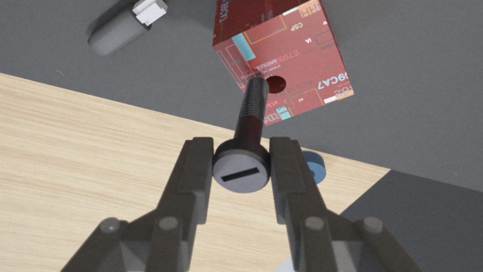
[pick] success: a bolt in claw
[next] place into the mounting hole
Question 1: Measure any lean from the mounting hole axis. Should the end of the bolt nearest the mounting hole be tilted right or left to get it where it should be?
left

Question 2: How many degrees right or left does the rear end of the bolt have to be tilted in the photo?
7° right.

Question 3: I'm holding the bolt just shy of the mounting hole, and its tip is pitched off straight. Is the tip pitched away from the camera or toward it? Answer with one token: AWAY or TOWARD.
AWAY

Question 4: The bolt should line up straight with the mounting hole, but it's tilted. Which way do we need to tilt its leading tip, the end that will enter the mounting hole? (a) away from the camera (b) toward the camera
b

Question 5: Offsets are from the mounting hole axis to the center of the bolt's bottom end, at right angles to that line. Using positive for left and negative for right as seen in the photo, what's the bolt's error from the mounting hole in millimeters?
+9 mm

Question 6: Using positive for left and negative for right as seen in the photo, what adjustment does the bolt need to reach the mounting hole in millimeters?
-9 mm

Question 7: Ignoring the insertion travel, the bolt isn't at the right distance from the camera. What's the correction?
Move it farther from the camera.
